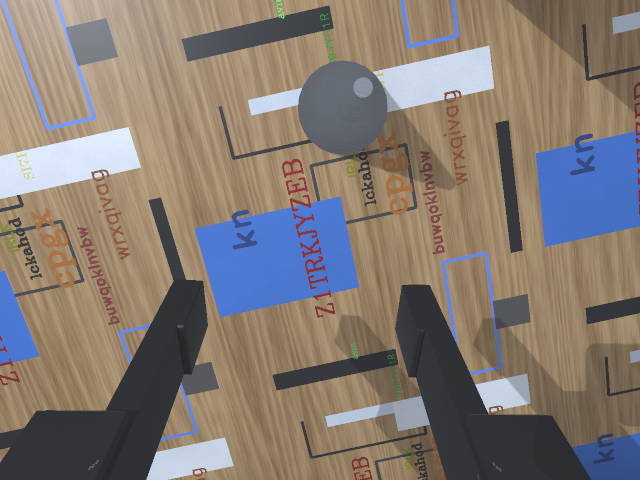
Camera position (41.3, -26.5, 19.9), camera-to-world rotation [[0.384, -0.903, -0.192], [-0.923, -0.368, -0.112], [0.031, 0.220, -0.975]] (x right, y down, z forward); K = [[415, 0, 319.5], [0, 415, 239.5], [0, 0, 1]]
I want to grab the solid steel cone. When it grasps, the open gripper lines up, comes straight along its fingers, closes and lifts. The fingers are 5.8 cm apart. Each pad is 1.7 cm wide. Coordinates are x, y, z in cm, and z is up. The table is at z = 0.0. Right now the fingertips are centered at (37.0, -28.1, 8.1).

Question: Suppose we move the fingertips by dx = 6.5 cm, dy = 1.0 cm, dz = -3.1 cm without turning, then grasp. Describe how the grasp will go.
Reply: It's held firmly, and lifts cleanly.

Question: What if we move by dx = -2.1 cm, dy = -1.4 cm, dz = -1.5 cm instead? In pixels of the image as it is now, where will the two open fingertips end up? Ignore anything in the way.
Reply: (234, 354) and (400, 356)

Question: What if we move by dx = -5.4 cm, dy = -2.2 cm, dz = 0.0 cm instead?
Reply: (216, 469) and (390, 470)
